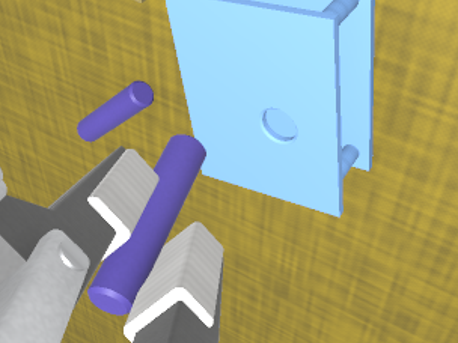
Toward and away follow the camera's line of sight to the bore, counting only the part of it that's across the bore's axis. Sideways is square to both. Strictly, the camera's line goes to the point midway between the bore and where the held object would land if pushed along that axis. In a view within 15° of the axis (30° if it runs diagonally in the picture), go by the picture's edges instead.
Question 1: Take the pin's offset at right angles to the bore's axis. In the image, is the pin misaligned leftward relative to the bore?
Yes

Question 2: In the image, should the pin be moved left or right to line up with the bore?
Right

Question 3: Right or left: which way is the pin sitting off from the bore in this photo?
left

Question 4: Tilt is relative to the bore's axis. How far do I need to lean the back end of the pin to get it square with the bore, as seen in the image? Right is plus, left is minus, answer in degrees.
-14°

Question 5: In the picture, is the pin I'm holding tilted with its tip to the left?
Yes
